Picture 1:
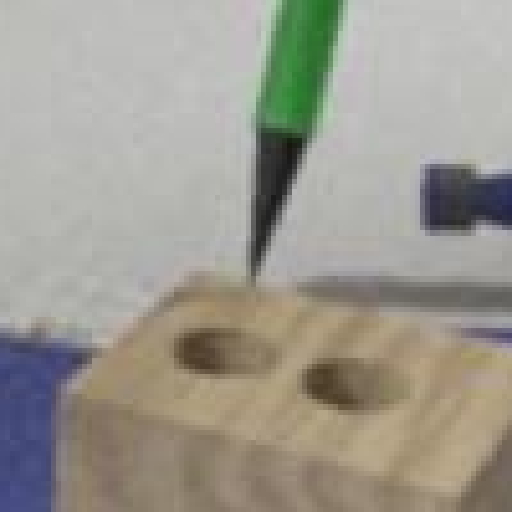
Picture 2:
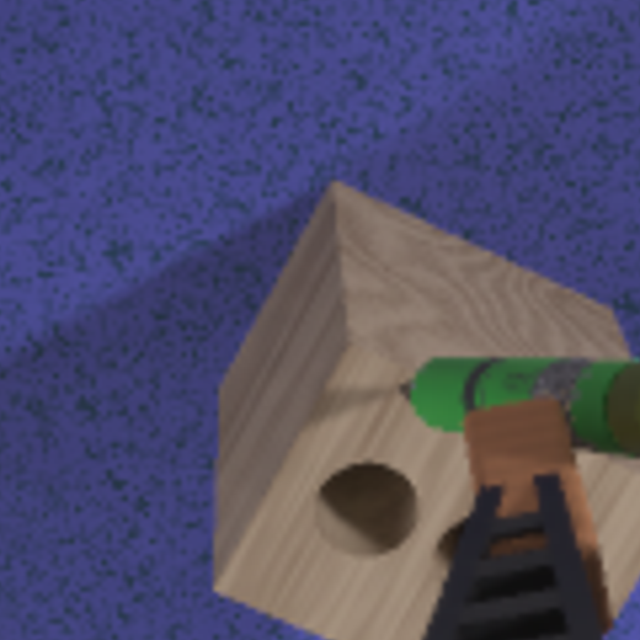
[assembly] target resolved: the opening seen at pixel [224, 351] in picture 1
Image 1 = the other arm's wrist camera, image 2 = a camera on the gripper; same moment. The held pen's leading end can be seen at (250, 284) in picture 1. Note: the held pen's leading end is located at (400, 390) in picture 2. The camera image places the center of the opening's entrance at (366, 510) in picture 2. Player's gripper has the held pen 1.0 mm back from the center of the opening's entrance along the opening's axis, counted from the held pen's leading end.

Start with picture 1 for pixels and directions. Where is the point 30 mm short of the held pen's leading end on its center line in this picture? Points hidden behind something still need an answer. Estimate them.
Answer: (302, 48)
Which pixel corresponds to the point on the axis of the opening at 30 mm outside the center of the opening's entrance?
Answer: (238, 112)
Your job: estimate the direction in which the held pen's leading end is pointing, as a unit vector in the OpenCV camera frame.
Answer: [-0.22, 0.97, -0.09]
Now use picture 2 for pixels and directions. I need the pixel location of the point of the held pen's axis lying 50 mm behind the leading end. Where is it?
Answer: (534, 400)
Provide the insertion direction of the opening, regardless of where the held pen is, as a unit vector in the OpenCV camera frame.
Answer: [-0.04, -0.25, 0.97]
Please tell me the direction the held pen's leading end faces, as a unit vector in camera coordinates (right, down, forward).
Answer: [-0.23, 0.21, 0.95]
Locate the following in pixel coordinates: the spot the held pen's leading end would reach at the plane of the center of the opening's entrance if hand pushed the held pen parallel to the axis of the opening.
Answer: (399, 386)
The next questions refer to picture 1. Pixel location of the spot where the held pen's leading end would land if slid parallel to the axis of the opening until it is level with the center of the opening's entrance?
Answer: (250, 291)
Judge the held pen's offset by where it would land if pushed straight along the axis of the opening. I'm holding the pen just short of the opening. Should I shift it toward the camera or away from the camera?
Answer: I should shift it toward the camera.
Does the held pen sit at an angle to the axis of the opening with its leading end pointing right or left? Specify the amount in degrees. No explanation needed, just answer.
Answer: Left, 9 deg
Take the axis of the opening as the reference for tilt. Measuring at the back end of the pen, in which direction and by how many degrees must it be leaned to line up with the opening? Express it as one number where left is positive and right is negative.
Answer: +9°
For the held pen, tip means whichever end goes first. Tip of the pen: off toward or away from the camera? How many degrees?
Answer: Toward, 27°
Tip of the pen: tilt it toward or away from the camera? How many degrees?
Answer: Away, 27°
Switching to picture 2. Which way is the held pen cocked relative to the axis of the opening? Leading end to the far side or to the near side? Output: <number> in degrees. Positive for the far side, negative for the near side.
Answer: 25
